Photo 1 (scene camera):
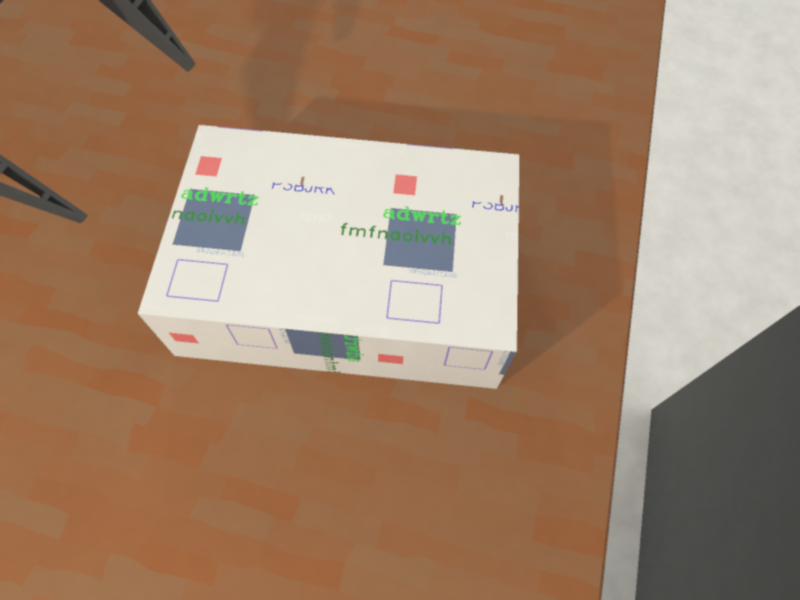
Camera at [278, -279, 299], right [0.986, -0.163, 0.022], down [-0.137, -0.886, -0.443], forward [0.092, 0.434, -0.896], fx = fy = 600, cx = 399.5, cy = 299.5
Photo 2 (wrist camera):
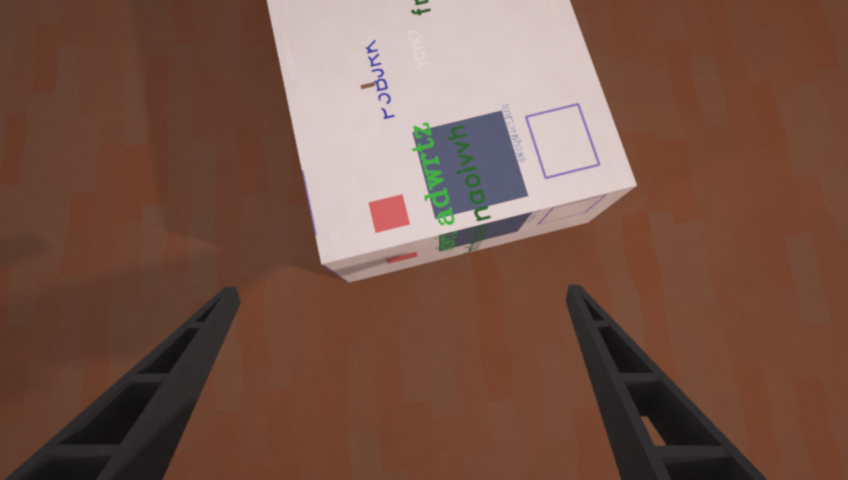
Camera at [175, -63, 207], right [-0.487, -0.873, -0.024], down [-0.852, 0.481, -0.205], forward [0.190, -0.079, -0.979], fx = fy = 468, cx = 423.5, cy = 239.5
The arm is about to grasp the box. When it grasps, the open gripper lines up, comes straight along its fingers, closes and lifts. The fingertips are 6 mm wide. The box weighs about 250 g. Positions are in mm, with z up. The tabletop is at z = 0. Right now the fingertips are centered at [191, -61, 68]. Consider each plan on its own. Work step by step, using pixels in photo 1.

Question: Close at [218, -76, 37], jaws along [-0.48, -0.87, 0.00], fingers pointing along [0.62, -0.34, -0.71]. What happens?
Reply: Open fingertips: [169, 270] and [255, 127]
Their height above the table: 37 mm
Way in: a finger hits the box at [166, 266].
Answer: A finger hits the box on the way in.

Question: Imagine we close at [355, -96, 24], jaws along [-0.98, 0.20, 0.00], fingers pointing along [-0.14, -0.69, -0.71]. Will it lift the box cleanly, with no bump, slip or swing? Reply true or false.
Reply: Open fingertips: [385, 204] and [561, 211]
Their height above the table: 24 mm
Way in: a finger hits the box at [380, 148].
Answer: false
